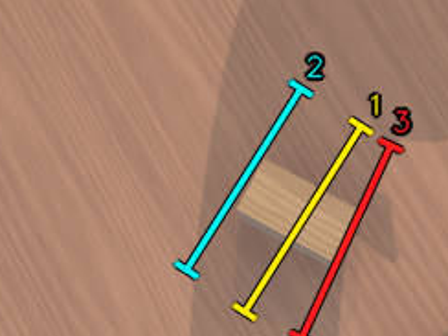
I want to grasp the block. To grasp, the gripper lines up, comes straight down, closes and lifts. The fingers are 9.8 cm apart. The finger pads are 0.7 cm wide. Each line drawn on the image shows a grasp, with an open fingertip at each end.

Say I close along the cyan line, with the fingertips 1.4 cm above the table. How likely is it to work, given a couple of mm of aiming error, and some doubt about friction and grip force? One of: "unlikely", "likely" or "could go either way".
unlikely
